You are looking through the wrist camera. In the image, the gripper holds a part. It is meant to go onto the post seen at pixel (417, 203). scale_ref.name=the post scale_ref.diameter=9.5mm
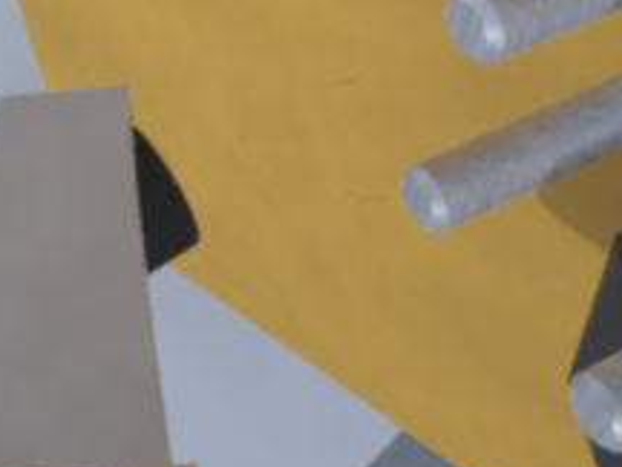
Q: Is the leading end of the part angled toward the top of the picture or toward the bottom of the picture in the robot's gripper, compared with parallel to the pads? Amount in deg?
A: 18 deg up
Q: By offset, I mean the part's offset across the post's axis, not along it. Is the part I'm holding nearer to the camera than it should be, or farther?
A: It's farther than it should be.
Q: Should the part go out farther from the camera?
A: No
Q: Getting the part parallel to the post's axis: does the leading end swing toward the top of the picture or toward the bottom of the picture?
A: Down
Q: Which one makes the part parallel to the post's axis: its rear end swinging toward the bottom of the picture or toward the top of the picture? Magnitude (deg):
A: 8 deg up
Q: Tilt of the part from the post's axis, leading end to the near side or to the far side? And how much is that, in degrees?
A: 5 deg to the near side
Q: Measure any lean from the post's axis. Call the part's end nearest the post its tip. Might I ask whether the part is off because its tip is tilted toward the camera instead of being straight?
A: Yes
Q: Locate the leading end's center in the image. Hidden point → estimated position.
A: (161, 182)
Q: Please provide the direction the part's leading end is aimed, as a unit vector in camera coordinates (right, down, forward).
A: [0.85, -0.49, 0.22]
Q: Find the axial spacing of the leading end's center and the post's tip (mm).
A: 22.9
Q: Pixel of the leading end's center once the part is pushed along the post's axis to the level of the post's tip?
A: (291, 128)
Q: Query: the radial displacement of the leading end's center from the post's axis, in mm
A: 33.1
